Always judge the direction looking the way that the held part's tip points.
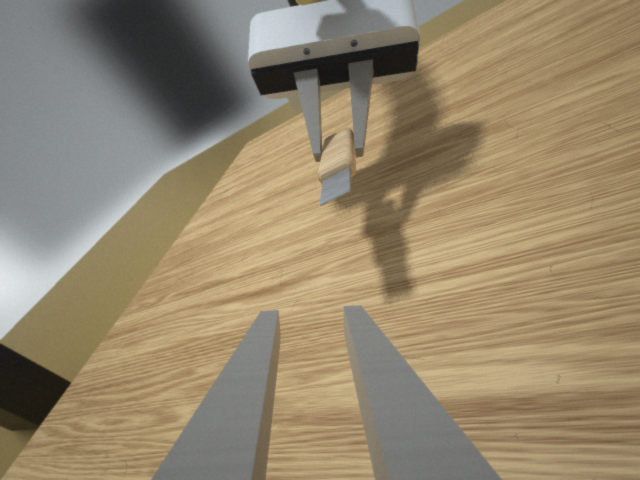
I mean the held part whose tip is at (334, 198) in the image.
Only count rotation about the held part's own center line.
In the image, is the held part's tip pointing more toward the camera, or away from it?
Toward
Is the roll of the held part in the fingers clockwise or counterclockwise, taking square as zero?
Clockwise
